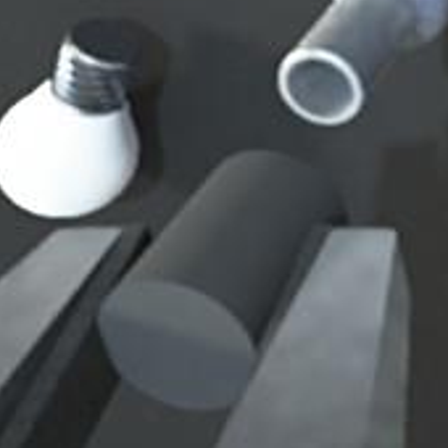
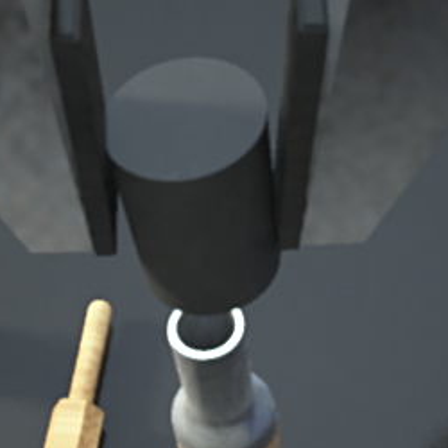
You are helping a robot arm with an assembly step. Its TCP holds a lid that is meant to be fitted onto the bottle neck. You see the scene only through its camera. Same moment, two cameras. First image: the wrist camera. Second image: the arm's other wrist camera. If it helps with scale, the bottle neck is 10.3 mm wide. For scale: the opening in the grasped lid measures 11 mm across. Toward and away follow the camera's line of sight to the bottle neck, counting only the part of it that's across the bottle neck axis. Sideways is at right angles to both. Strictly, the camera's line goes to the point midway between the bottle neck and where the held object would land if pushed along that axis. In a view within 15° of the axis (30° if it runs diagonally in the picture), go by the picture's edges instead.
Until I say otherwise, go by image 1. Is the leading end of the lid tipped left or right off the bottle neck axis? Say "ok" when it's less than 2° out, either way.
ok
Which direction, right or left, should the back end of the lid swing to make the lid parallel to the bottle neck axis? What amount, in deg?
right, 1°
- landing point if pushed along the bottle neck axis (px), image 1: [346, 116]
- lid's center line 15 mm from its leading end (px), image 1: [213, 298]
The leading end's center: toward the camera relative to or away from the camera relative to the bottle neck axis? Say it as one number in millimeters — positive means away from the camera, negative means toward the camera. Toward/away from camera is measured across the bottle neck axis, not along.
+1.3
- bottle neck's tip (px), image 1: [319, 88]
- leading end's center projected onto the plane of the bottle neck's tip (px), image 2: [226, 348]
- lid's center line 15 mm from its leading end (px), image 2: [193, 169]
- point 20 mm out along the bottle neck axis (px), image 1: [245, 185]
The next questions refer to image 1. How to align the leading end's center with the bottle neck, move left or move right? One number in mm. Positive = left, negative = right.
+4.5
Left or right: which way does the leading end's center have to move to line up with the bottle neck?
left
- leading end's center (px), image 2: [211, 260]
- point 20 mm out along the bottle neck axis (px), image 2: [186, 230]
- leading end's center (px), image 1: [279, 209]
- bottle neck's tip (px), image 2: [205, 325]
